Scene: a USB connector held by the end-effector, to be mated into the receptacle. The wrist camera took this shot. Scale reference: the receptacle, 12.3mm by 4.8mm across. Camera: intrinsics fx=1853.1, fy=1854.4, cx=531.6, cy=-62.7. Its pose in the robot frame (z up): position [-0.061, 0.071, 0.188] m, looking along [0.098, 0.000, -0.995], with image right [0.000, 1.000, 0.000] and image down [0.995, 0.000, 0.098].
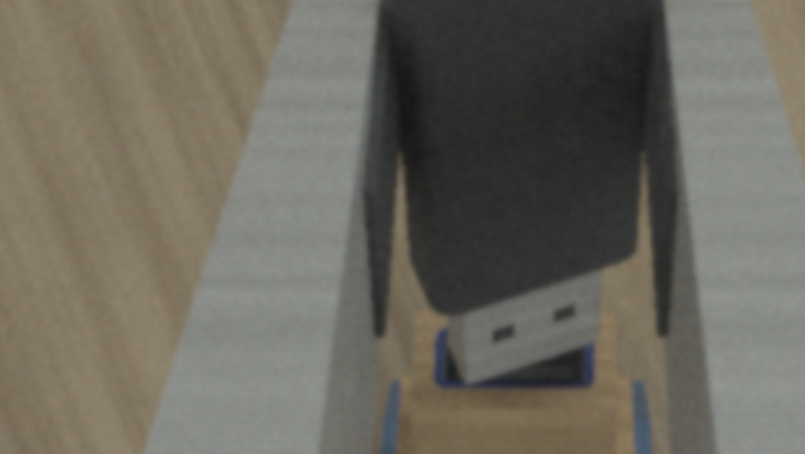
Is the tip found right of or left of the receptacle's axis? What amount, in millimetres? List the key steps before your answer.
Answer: Tip at (524, 342), receptacle at (514, 357)
Gap along the axis ≈ 4.1 mm
Pushed straight in, it lands at (524, 370)
Its miss has a component of 9.6 px right
Scale that way ≈ 11.72 px/mm
Offset = 9.6 / 11.72 = 0.8 mm
Answer: 0.8 mm right
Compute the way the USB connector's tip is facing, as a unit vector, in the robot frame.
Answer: [0.80, 0.00, -0.61]
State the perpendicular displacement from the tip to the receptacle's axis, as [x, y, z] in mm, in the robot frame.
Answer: [-0.8, -0.8, -1.0]
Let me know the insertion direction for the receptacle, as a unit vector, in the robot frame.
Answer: [0.80, 0.00, -0.61]
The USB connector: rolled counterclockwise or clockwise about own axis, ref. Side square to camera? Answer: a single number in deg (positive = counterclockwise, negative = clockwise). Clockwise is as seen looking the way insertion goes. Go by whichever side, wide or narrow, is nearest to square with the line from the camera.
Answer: 21
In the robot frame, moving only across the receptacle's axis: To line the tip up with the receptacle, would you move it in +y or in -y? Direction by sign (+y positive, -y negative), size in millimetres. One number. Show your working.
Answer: Move right ≈ -0.8 mm, along [-0.01, 1.00, -0.01]
Move away from the camera ≈ 1.3 mm, along [-0.61, -0.01, -0.80]
y: -0.8 × 1.0 + 1.3 × -0.01 = -0.8 mm
Answer: -0.8
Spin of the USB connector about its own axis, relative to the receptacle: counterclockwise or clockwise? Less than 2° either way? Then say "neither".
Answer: counterclockwise
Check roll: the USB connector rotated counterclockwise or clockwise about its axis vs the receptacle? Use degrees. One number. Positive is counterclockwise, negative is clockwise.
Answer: 22
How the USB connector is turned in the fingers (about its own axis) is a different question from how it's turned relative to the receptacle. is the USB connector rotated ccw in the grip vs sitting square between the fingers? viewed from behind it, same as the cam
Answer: yes
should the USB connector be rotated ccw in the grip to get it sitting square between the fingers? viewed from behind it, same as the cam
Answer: no
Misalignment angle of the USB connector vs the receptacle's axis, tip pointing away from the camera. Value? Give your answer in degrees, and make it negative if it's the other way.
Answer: 0
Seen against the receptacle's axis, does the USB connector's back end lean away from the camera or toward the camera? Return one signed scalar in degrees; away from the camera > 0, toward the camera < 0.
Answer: 0
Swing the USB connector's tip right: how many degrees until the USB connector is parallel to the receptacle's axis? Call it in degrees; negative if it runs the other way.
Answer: 0
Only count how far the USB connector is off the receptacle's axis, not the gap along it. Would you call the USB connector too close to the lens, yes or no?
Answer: Yes
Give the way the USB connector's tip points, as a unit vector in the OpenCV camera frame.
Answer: [0.00, 0.73, 0.68]
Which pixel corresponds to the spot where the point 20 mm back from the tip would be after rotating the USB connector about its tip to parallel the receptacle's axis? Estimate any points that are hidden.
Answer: (523, 189)
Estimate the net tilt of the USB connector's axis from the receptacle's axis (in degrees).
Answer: 0
